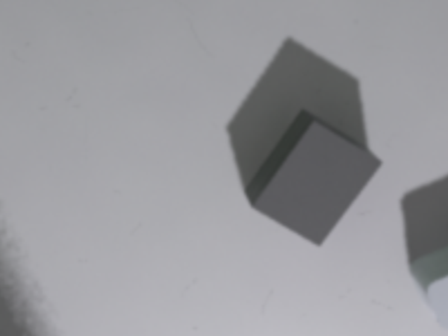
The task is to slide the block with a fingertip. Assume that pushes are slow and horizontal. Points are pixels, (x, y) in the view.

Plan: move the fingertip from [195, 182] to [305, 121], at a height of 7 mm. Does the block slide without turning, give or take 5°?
No.
